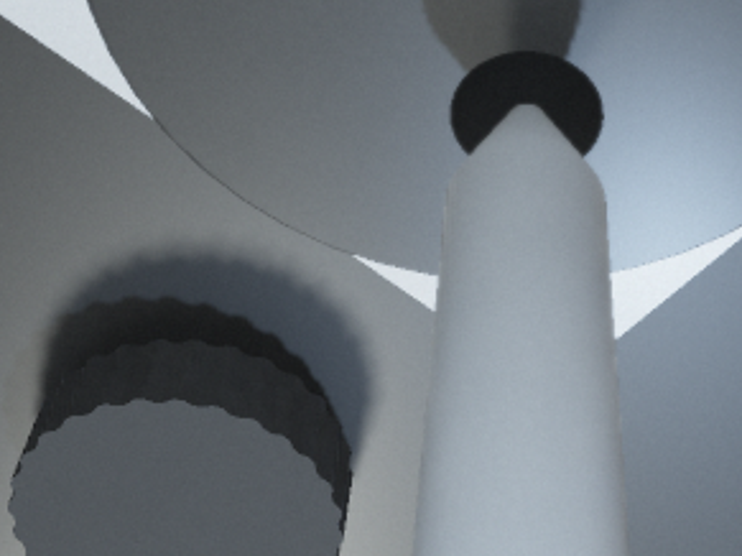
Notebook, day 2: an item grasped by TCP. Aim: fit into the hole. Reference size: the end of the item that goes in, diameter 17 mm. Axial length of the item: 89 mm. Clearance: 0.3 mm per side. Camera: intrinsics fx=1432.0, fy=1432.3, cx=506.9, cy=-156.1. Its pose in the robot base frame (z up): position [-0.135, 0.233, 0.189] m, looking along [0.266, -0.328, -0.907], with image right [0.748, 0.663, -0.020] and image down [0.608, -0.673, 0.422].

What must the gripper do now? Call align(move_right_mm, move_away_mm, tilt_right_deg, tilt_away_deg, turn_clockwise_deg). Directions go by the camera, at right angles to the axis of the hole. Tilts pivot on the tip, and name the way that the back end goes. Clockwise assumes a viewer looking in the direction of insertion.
align(0.0, -0.3, 0, 0, 0)
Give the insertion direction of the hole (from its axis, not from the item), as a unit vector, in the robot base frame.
[0.00, 0.00, -1.00]
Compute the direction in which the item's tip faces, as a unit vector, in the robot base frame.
[0.00, 0.00, -1.00]
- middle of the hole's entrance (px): [526, 116]
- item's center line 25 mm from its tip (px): [524, 270]
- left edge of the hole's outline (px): [449, 114]
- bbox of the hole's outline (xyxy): [449, 51, 603, 178]
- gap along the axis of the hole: 0.2 mm
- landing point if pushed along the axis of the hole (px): [526, 118]
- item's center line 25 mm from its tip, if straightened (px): [524, 270]
